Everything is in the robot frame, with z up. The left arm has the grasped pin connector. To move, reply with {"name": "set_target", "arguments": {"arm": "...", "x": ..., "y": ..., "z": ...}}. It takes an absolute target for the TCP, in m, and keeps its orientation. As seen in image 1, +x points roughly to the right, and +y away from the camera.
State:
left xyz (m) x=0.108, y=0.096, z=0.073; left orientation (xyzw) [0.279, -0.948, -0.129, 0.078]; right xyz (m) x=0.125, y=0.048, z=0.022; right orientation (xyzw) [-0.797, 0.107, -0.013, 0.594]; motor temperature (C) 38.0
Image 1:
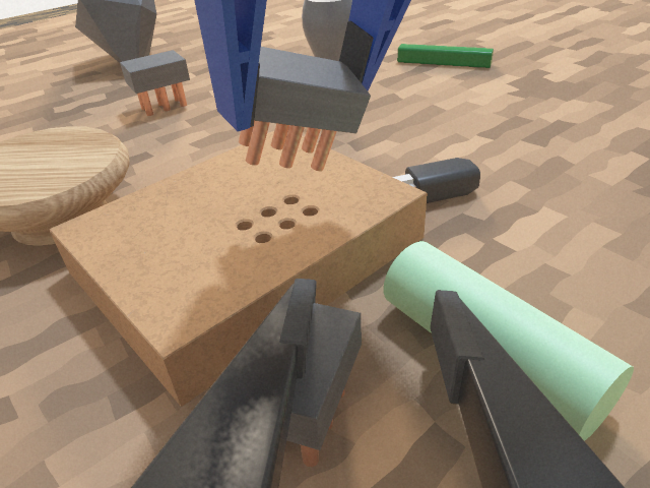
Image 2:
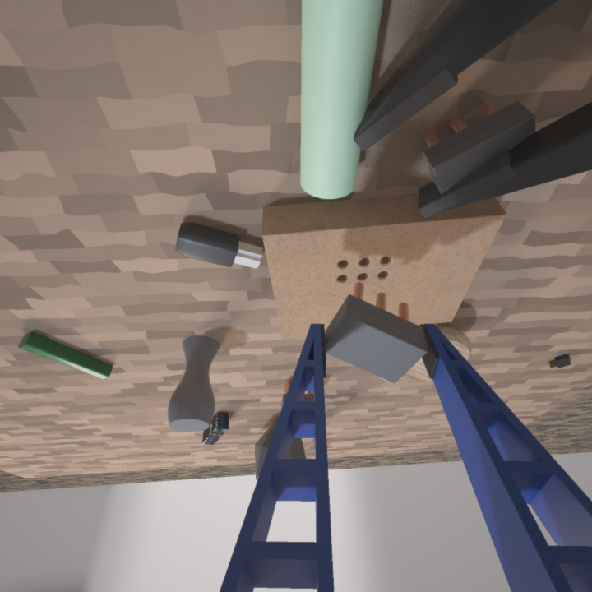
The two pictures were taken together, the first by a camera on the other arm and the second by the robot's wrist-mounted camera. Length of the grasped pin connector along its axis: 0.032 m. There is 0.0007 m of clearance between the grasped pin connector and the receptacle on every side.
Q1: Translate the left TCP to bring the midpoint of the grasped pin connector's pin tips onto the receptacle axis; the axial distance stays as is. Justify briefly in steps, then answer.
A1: Now at x=0.108, y=0.096, z=0.073
Move by x=-0.005, y=0.006, z=0.000
x: 0.108 - 0.005 = 0.103
y: 0.096 + 0.006 = 0.102
z: 0.073 + 0.000 = 0.073
Answer: {"name": "set_target", "arguments": {"arm": "left", "x": 0.103, "y": 0.102, "z": 0.073}}
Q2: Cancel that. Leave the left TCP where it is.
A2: {"name": "set_target", "arguments": {"arm": "left", "x": 0.108, "y": 0.096, "z": 0.073}}
